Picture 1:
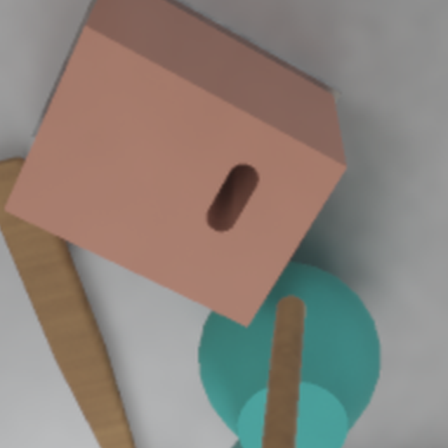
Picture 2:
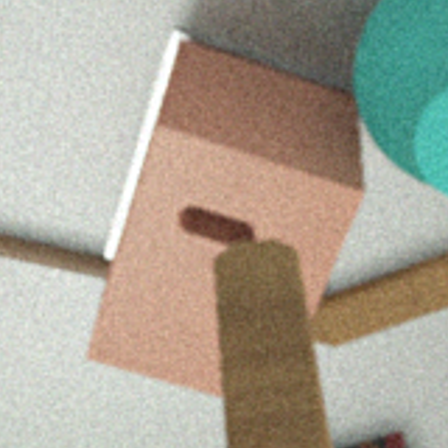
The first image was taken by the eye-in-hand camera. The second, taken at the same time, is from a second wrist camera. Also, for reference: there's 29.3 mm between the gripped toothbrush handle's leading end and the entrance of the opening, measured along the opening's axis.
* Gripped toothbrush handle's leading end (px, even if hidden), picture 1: (289, 316)
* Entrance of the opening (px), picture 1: (232, 198)
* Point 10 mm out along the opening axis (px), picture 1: (231, 219)
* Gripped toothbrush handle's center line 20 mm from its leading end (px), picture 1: (283, 383)
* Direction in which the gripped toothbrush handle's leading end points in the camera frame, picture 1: [0.08, -0.66, 0.75]
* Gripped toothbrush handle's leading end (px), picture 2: (254, 247)
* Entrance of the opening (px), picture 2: (216, 227)
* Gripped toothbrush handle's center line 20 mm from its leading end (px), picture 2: (263, 318)
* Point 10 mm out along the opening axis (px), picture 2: (213, 253)
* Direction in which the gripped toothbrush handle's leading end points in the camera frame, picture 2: [-0.11, -0.63, 0.77]
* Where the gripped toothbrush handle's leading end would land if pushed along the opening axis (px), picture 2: (260, 169)
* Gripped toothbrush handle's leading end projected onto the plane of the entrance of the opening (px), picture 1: (285, 247)
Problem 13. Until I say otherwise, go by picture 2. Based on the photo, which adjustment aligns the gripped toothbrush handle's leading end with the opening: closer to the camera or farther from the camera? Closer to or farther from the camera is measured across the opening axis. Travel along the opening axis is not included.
Farther
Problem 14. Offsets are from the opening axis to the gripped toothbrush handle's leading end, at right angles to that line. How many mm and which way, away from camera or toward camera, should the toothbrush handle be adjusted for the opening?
13.5 mm away from the camera.
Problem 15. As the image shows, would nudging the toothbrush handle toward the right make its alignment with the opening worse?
Yes
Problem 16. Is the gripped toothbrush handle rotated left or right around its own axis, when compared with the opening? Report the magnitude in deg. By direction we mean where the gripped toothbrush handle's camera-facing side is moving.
23° left
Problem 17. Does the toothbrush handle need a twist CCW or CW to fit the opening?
It needs a 23° twist CW.
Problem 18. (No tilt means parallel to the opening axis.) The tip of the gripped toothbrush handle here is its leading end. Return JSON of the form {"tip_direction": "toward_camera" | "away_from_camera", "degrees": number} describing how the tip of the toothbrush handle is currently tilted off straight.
{"tip_direction": "toward_camera", "degrees": 3}
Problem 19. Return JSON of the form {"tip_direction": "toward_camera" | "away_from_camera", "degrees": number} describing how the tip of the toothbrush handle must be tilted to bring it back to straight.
{"tip_direction": "away_from_camera", "degrees": 3}
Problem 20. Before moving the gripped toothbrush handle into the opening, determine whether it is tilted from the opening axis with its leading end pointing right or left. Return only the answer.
Left
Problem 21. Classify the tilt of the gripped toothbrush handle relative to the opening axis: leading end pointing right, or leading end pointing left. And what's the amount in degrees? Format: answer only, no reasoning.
6° left
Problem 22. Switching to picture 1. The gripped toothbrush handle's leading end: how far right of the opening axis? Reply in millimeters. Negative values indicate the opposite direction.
+10.9
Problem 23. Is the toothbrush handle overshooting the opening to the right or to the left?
right
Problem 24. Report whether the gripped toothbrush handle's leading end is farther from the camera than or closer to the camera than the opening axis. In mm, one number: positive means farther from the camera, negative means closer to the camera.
+10.8
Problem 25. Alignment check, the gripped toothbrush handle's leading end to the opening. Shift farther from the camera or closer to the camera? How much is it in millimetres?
10.8 mm closer
